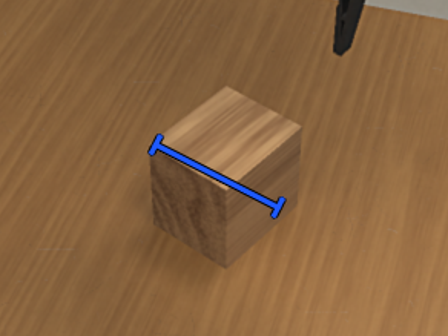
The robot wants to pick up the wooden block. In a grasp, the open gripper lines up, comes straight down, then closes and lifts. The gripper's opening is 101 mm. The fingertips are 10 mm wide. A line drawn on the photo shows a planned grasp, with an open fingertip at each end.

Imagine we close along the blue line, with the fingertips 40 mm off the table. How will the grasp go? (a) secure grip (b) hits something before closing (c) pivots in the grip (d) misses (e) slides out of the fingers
a
